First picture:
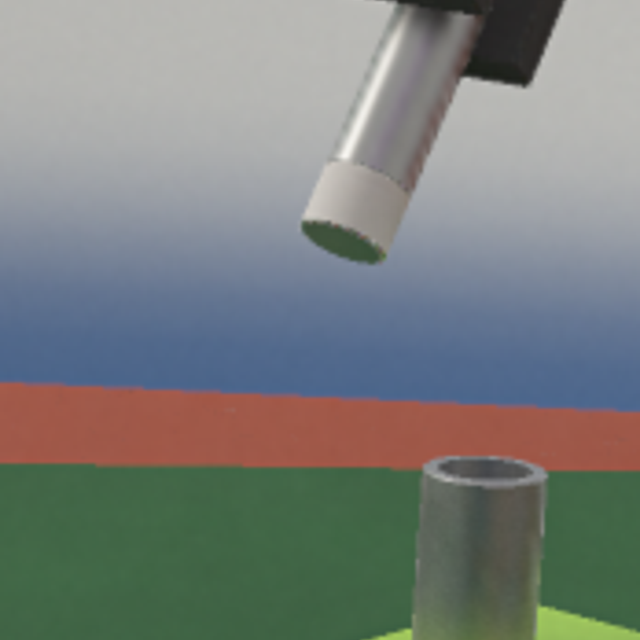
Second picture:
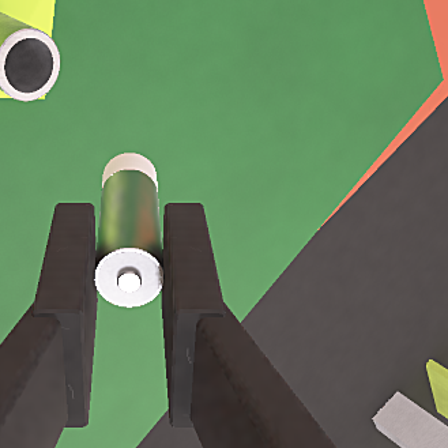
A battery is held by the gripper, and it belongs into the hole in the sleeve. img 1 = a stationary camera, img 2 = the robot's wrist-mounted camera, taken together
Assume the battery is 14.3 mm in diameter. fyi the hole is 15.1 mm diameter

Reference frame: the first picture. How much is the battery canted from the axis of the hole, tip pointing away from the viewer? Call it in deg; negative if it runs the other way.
-30
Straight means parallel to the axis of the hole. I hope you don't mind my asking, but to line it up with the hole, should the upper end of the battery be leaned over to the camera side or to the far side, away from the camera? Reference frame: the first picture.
Camera side
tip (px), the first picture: [341, 243]
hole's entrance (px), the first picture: [485, 469]
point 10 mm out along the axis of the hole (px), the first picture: [489, 408]
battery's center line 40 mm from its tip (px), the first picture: [433, 29]
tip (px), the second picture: [129, 177]
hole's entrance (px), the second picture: [29, 66]
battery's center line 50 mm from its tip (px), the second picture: [129, 279]
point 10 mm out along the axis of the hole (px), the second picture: [46, 75]
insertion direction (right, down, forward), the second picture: [-0.56, -0.46, 0.68]
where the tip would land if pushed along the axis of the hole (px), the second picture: [65, 135]
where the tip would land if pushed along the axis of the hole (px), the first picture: [329, 457]
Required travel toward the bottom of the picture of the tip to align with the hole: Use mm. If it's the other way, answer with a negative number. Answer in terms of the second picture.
-11.6
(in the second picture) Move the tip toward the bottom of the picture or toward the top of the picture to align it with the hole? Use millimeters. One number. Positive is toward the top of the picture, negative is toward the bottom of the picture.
+11.6
